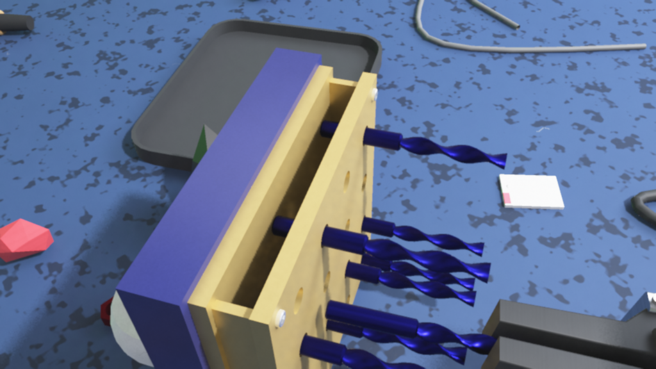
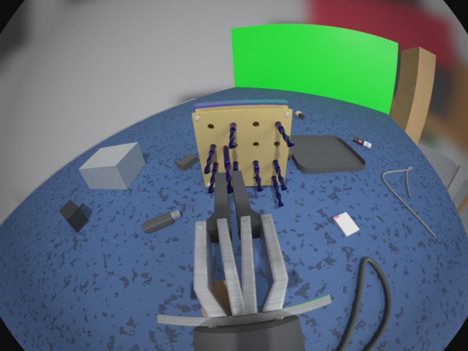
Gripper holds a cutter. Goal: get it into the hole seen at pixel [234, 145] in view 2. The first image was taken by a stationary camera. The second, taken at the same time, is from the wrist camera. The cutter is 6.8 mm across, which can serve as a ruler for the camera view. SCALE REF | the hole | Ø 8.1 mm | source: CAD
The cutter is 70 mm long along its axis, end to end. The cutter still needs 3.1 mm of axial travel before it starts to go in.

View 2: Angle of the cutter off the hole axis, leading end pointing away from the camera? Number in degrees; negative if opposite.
-6

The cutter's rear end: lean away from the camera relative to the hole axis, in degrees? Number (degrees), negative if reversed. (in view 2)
+6

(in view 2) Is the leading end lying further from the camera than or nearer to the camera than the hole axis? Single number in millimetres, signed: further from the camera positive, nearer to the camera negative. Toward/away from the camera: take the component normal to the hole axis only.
+1.5

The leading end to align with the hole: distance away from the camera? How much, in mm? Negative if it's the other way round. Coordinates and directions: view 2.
-1.5

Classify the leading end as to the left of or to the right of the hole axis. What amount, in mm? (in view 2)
10.3 mm left

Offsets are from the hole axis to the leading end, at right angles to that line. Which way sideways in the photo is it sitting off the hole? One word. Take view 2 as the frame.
left

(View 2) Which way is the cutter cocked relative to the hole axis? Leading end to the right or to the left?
left

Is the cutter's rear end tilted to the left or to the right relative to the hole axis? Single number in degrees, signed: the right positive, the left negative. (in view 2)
+6
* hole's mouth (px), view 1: (327, 282)
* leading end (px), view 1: (326, 308)
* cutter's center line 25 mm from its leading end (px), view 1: (398, 325)
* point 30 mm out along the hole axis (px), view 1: (410, 302)
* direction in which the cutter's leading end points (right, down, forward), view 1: [-0.98, -0.20, 0.08]
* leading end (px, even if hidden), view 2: (225, 147)
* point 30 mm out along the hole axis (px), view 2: (234, 158)
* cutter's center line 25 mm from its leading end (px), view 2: (227, 160)
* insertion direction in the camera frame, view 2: [0.01, -0.60, 0.80]
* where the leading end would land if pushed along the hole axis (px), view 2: (225, 146)
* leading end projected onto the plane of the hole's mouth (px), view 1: (317, 306)

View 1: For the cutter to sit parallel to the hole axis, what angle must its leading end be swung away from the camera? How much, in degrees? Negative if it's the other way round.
+8

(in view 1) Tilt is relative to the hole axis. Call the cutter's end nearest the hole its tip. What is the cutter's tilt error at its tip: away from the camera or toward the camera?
The tip is off by 8° toward the camera.

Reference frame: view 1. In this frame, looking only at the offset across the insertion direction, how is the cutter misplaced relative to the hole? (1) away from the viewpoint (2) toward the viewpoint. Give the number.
2
